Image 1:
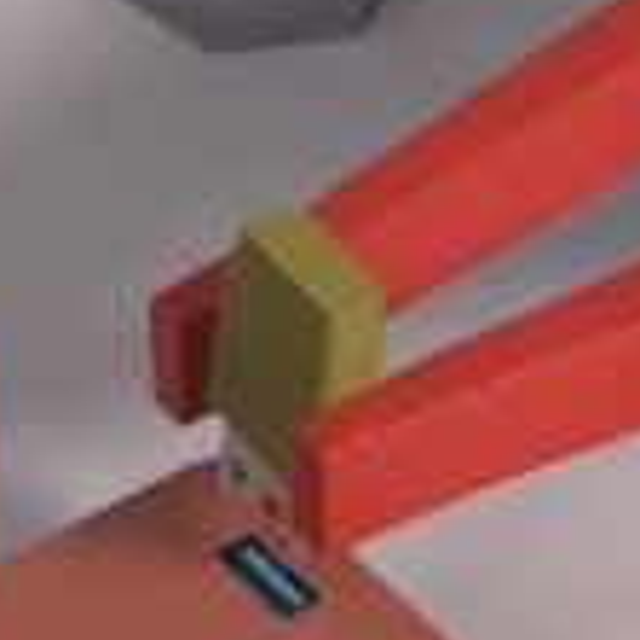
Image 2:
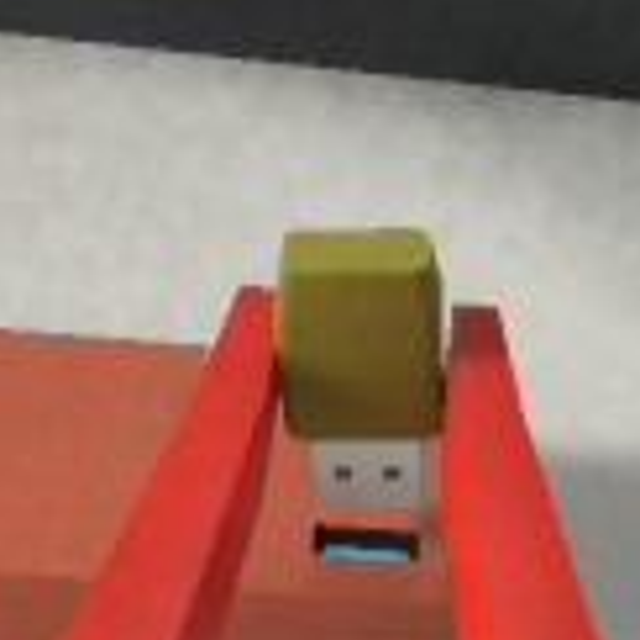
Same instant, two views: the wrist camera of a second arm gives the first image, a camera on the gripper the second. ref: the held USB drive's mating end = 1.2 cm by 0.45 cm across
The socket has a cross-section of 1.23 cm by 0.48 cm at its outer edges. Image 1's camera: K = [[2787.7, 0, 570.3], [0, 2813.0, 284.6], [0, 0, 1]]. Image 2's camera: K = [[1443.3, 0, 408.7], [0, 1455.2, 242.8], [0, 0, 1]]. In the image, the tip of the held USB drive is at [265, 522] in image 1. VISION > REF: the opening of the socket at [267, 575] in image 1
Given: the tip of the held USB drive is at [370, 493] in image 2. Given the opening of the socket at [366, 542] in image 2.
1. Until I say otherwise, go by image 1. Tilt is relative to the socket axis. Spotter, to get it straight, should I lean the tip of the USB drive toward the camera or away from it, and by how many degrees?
Toward the camera, 1.9°
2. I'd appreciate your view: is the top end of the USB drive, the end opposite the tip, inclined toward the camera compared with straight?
Yes
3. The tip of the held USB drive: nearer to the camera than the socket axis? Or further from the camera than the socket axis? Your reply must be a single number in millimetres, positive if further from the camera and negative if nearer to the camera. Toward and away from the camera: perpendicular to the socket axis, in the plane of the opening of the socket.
0.0
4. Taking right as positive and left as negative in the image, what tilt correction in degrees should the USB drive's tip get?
8.0°
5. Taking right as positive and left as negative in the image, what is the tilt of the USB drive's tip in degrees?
-8.0°
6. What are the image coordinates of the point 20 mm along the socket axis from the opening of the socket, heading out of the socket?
[264, 428]
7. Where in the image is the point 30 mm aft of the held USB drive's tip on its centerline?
[306, 295]
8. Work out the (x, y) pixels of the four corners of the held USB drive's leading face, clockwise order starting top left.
[212, 492], [248, 476], [320, 552], [283, 569]
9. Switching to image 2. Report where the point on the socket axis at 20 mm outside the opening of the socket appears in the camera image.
[378, 405]
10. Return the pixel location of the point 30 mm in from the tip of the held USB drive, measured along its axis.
[357, 284]
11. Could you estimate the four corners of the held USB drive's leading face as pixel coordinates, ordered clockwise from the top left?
[319, 478], [424, 478], [424, 508], [316, 508]
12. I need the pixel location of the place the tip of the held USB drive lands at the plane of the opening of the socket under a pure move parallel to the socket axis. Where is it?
[366, 542]
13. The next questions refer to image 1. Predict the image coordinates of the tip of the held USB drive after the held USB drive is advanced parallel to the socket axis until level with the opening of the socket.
[267, 575]
